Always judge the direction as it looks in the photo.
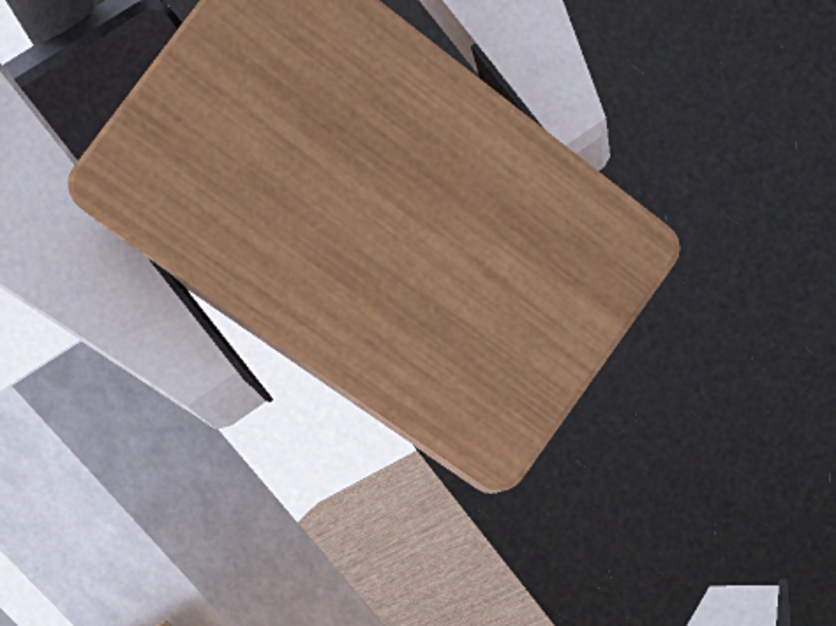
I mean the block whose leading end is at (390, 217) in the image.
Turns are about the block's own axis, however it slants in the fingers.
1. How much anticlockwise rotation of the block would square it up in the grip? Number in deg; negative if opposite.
-18
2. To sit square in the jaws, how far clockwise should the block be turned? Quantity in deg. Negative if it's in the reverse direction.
18
